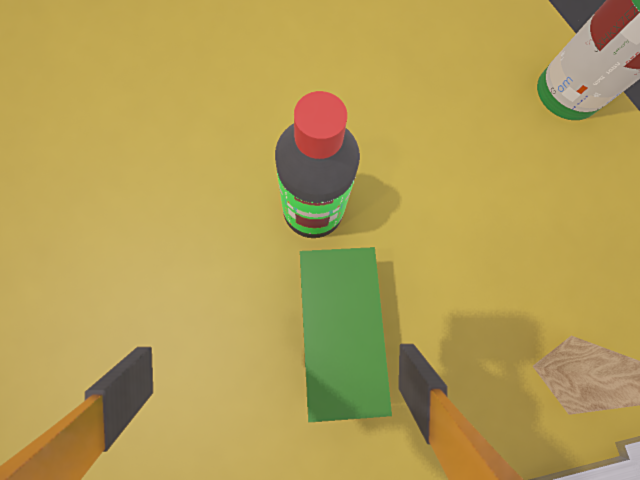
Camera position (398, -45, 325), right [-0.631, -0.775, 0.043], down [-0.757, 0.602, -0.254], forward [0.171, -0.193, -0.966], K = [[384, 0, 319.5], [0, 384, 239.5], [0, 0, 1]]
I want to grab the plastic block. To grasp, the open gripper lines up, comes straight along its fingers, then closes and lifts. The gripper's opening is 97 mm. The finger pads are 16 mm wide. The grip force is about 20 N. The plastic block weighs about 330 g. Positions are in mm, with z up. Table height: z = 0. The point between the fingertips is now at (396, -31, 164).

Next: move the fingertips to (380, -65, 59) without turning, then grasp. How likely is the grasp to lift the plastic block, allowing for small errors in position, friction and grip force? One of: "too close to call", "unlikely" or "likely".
likely

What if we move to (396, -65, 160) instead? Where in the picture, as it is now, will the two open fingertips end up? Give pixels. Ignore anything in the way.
(227, 314) and (455, 312)

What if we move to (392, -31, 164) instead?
(159, 378) and (405, 375)

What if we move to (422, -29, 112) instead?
(160, 325) and (342, 323)

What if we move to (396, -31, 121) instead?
(185, 363) and (378, 361)

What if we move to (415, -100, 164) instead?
(266, 226) and (484, 227)

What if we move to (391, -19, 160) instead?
(138, 398) and (382, 394)

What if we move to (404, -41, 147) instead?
(178, 336) and (395, 334)
